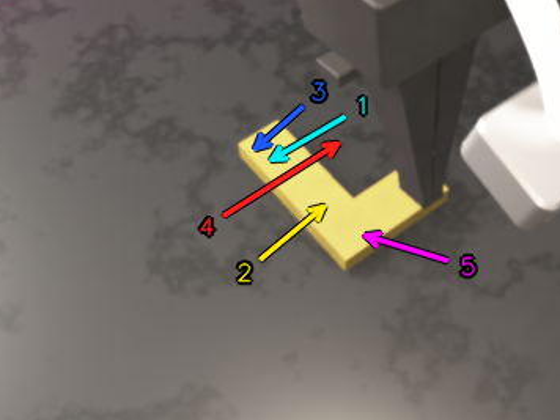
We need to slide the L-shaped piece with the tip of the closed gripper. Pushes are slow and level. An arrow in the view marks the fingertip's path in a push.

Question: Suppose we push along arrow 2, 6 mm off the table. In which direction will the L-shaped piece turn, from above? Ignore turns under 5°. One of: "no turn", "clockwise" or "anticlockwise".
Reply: no turn
